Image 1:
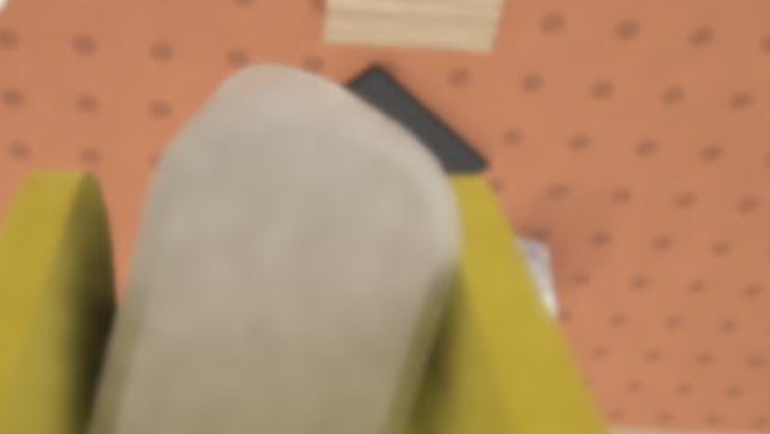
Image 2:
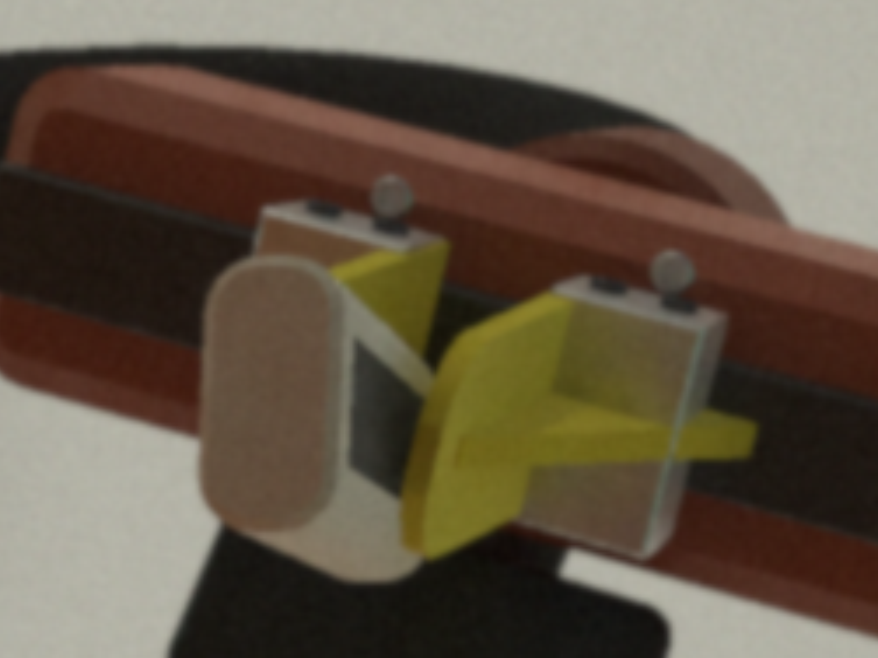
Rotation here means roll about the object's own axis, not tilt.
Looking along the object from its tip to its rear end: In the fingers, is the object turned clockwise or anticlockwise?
anticlockwise
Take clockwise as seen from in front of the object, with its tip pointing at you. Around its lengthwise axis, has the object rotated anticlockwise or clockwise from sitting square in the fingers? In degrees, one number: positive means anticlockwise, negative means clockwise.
+15
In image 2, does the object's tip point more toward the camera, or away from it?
toward
